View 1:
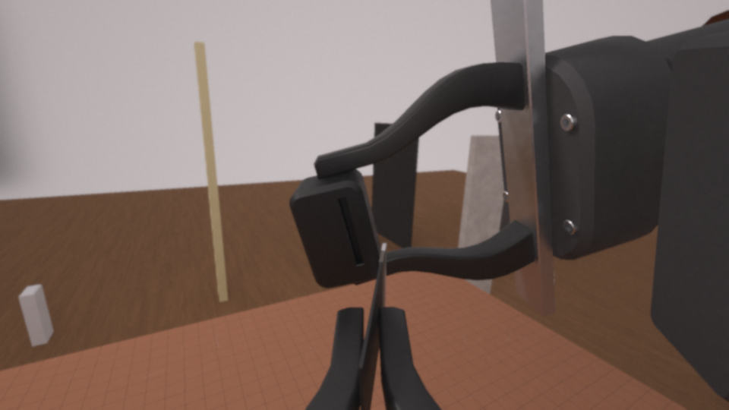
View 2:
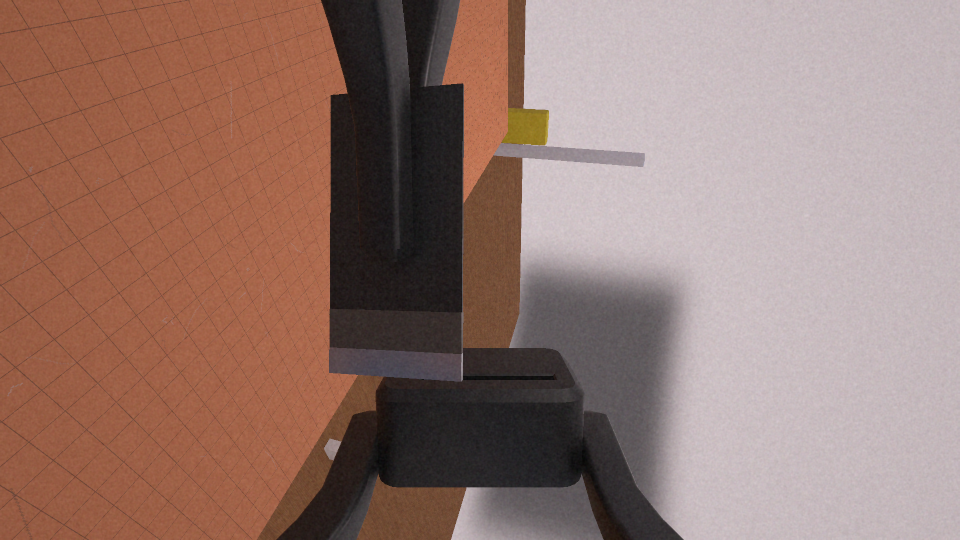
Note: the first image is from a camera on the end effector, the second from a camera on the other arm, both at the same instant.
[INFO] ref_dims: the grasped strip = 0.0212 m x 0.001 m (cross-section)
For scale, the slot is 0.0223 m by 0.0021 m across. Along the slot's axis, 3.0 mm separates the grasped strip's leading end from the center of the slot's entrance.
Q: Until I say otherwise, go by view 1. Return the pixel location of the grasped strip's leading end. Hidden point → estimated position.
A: [384, 274]

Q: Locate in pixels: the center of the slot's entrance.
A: [351, 233]

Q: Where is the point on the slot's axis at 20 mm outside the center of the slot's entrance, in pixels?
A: [347, 269]

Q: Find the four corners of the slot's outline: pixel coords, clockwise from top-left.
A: [337, 199], [345, 198], [363, 264], [356, 265]

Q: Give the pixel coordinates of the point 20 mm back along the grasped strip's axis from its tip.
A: [376, 320]

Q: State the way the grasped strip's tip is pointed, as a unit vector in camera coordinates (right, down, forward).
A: [0.15, -0.38, 0.91]

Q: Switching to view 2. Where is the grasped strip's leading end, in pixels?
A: [394, 376]

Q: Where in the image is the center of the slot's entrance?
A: [487, 376]

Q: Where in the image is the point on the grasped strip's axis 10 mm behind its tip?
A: [394, 310]

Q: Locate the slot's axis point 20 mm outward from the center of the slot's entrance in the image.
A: [488, 259]

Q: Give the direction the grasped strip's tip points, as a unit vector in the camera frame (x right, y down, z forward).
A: [-0.01, 1.00, 0.01]

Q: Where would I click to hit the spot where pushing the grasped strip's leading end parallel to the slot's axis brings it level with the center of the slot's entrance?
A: [394, 394]

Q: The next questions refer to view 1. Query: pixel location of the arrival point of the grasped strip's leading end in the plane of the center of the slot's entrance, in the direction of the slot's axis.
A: [384, 268]

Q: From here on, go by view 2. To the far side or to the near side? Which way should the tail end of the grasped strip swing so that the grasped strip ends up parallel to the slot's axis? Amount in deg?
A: 8 degrees to the near side

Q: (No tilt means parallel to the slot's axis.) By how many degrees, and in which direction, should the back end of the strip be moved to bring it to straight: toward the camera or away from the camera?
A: 8°, toward the camera

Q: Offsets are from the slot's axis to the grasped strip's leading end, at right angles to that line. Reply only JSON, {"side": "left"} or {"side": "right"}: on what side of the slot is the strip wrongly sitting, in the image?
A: {"side": "left"}

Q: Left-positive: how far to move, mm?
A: -14.9 mm

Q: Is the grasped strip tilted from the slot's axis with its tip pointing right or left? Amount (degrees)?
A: 1 degree left

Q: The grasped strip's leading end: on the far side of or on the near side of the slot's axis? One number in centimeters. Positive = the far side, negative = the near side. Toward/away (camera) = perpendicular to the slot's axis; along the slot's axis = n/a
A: -0.56

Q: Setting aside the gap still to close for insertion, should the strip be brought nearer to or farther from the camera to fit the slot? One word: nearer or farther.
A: farther

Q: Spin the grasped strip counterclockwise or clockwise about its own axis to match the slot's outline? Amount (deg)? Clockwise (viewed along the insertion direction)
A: 12 degrees counterclockwise

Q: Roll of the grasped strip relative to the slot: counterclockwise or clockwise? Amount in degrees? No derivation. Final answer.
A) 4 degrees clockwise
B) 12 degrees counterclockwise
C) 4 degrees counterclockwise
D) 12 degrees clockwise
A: D
